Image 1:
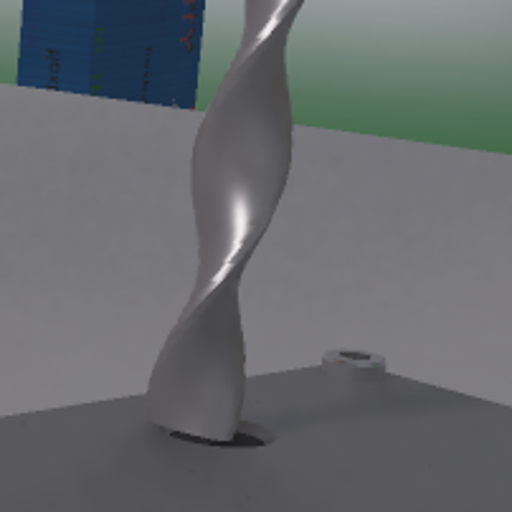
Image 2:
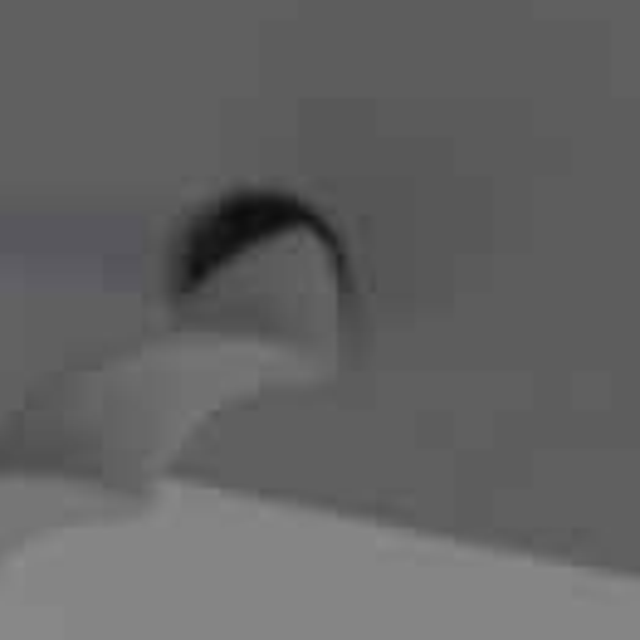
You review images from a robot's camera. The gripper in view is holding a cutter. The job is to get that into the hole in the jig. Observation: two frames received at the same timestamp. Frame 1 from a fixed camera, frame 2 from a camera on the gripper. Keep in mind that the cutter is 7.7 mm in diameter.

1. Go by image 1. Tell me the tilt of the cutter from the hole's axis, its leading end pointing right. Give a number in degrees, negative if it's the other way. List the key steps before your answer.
Leading end at (188, 429)
30 mm back along its center line: (260, 58)
If it were straight, that would be at (226, 55)
The difference has a component of 34.7 px right
At about 12.97 px/mm, that's 34.7 / 12.97 = 2.7 mm
Its rear end leans asin(2.7 / 30) = 5° that way, so its leading end points left
=> -5
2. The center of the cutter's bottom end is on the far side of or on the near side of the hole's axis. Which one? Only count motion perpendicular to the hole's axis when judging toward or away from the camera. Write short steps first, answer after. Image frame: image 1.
Image 1: leading end at (188, 429), hole at (218, 431)
Image 2: leading end at (306, 298), hole at (253, 274)
Let g be the gap along the axis, d the offset away from image 1's camera, and s the offset to the right in image 1
s ≈ -2.4 mm
In image 1 it looks -0.1 mm out along the axis: 0.97 g + 0.25 d = -0.1
In image 2 it looks -0.9 mm out along the axis: 0.46 g + 0.86 d - 0.21 s = -0.9
Solving: g = 0.4 mm, d = -1.8 mm
=> Near side
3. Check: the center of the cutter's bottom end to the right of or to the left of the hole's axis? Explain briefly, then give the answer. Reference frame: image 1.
Leading end at (188, 429), hole at (218, 431)
Gap along the axis ≈ 0.4 mm
Pushed straight in, it lands at (188, 434)
Its miss has a component of 29.7 px left
Scale that way ≈ 12.46 px/mm
Offset = 29.7 / 12.46 = 2.4 mm
=> Left
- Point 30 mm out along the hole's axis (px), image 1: (256, 60)
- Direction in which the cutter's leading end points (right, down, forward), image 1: [-0.16, 0.96, 0.22]
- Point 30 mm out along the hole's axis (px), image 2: (20, 509)
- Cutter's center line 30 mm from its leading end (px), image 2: (20, 503)
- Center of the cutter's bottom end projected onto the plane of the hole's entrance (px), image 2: (309, 295)
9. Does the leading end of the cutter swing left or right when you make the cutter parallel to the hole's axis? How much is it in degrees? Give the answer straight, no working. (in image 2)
Left, 6°
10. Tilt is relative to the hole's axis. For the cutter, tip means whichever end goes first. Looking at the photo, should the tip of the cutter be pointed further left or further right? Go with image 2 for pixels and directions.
It should be pointed further left.
